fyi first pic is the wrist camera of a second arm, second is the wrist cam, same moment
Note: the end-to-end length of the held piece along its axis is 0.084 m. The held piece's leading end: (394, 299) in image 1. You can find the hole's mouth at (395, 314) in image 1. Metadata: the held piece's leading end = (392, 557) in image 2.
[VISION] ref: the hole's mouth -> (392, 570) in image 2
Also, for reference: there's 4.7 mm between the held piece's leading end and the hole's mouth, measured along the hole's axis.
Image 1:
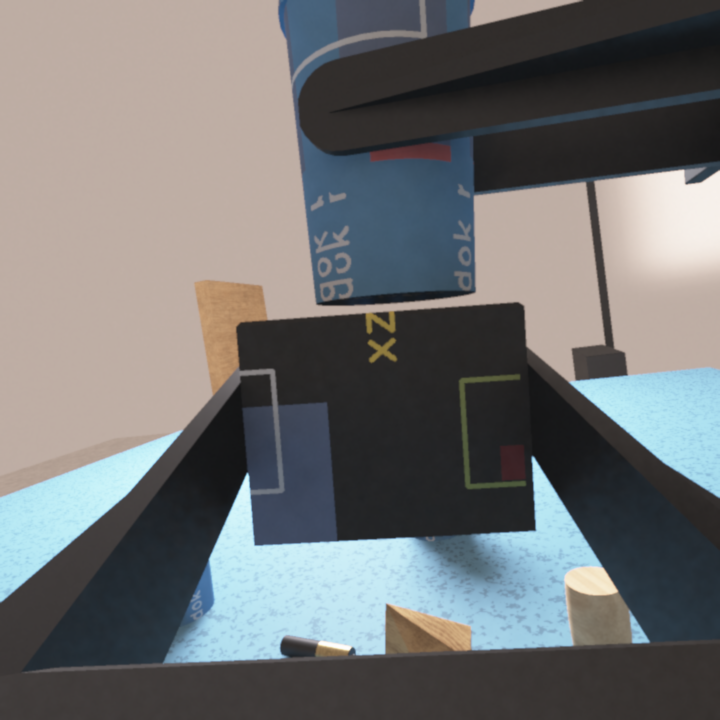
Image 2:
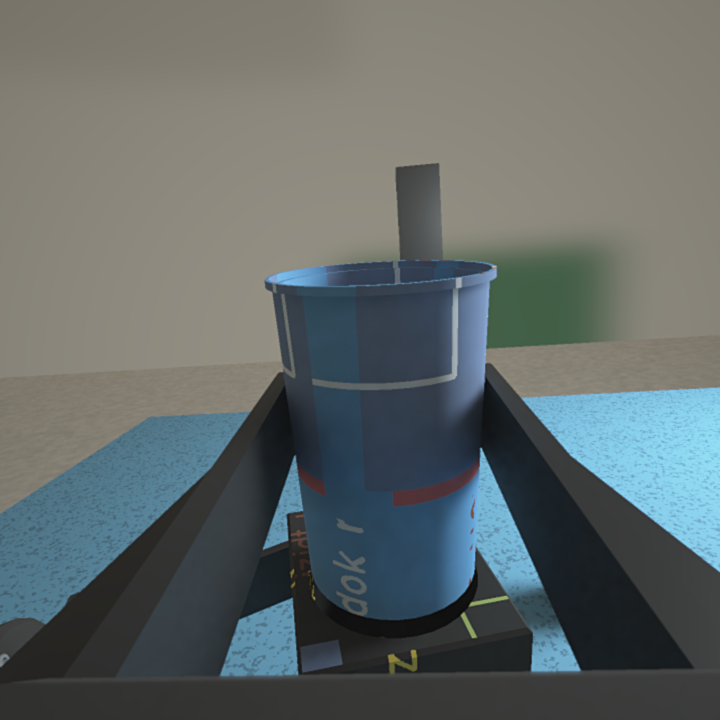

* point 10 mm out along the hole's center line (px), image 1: (393, 281)
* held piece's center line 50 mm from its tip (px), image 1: (383, 130)
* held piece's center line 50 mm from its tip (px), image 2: (384, 398)
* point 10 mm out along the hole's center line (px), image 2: (391, 541)
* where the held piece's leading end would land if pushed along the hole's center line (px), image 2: (392, 570)
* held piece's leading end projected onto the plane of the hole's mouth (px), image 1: (395, 314)
